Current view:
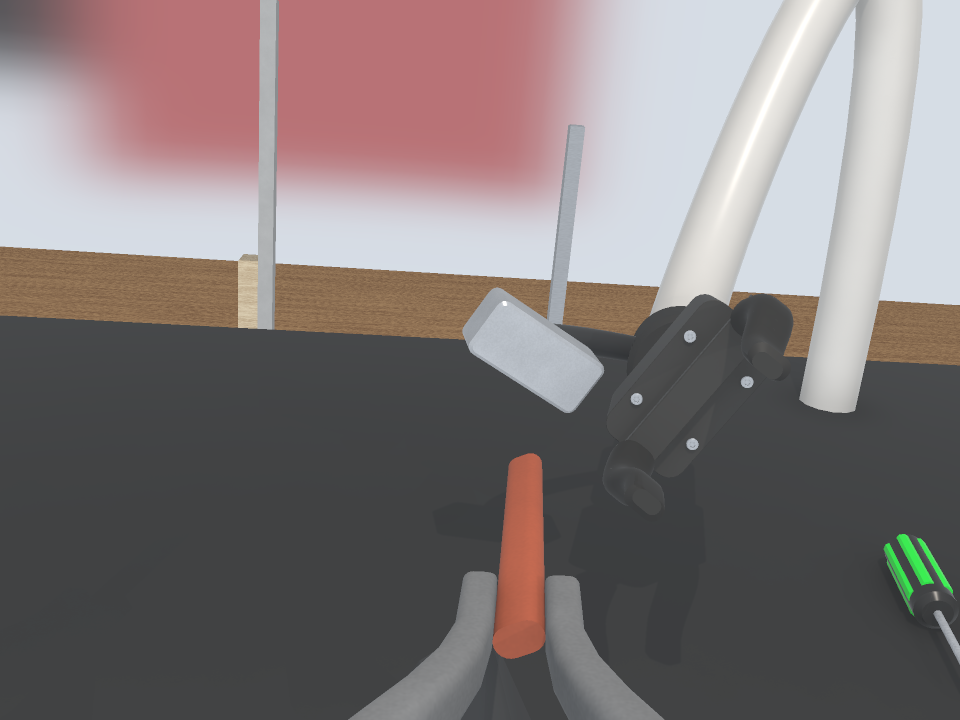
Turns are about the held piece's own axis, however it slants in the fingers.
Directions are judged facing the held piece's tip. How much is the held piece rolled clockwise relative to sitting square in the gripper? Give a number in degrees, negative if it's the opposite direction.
+23
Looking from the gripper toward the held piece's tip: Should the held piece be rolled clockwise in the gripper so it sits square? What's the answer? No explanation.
Yes
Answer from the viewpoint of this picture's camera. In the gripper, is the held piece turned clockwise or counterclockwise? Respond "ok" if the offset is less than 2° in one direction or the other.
Counterclockwise
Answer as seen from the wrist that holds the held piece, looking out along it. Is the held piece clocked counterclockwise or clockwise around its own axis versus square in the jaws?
Counterclockwise
